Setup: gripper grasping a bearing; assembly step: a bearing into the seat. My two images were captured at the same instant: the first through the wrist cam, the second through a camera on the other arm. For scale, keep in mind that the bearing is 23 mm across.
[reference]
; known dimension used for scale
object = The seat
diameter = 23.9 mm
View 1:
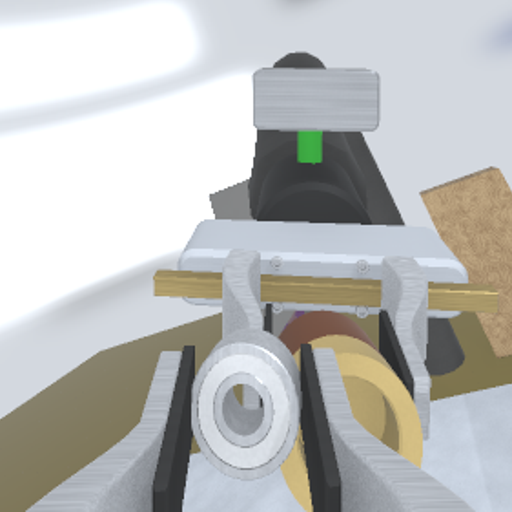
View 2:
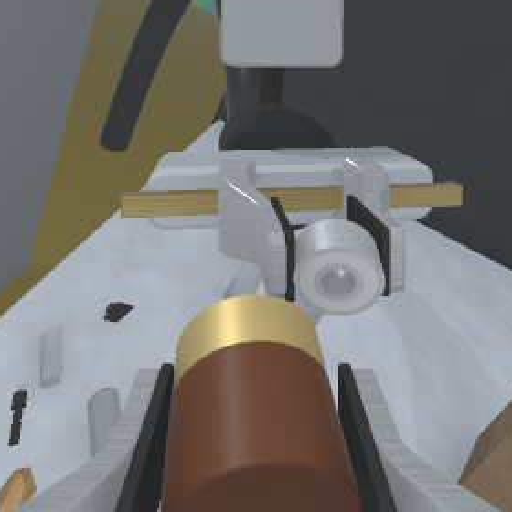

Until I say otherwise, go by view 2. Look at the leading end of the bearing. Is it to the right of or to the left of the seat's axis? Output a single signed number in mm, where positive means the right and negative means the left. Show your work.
Leading end at [338, 282], seat at [248, 351]
Gap along the axis ≈ 5.9 mm
Pushed straight in, it lands at [345, 302]
Its miss has a component of 105.9 px to the right
Scale that way ≈ 4.16 px/mm
Offset = 105.9 / 4.16 = 25.5 mm
Answer: 25.5
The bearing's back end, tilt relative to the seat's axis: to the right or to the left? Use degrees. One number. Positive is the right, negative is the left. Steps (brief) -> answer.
Leading end at [338, 282]
10 mm back along its center line: [334, 252]
If it were straight, that would be at [327, 253]
The difference has a component of 6.8 px to the right
At about 3.6 px/mm, that's 6.8 / 3.6 = 1.9 mm
Its back end leans asin(1.9 / 10) = 11° that way, so its leading end points to the left
Answer: 11
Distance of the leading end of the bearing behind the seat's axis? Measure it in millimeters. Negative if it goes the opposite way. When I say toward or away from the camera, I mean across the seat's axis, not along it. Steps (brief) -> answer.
View 2: leading end at [338, 282], seat at [248, 351]
View 1: leading end at [251, 386], seat at [349, 437]
Let g be the gap along the axis, d the offset away from view 2's camera, and s the offset to the right in view 2
s ≈ 25.5 mm
In view 2 it looks 11.6 mm out along the axis: 0.8 g - 0.6 d + 0.08 s = 11.6
In view 1 it looks -15.1 mm out along the axis: 0.51 g + 0.71 d - 0.49 s = -15.1
Solving: g = 6.0 mm, d = -8.0 mm
Answer: -8.0
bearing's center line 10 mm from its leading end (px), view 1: [243, 408]
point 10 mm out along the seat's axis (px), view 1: [361, 468]
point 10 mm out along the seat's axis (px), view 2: [245, 314]
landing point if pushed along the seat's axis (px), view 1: [251, 373]
